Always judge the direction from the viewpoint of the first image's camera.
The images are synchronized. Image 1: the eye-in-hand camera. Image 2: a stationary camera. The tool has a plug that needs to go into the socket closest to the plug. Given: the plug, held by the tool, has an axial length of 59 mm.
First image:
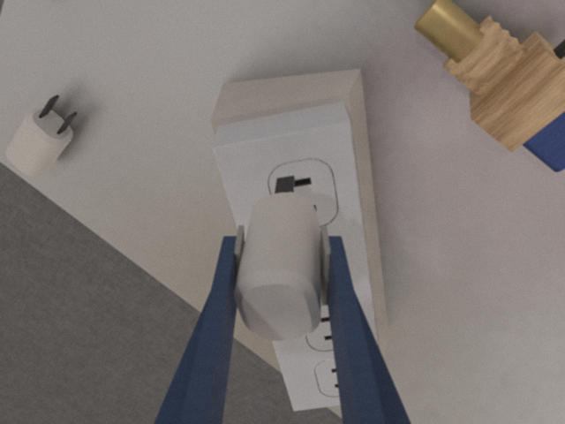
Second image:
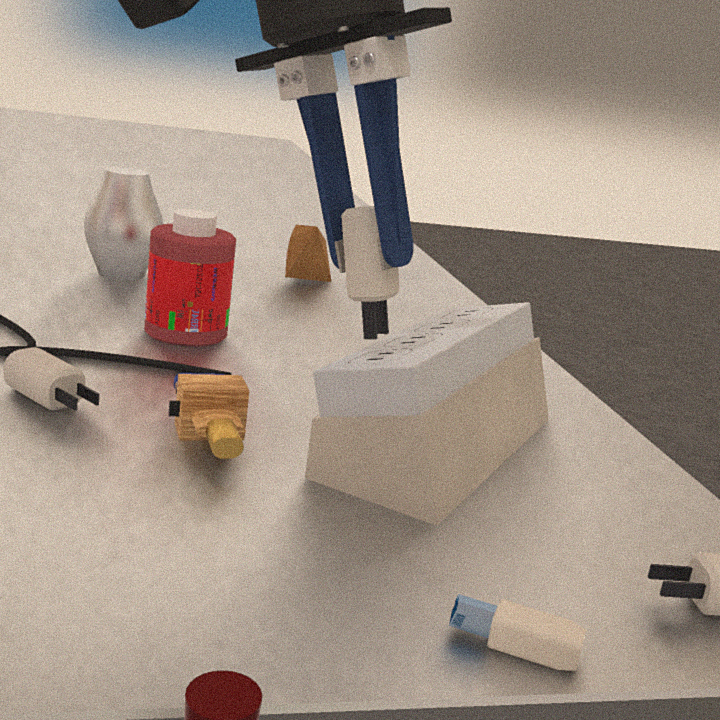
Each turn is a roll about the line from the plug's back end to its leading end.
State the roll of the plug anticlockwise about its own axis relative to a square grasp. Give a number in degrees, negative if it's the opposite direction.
+13

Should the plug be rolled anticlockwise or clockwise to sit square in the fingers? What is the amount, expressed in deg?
Clockwise, 13°
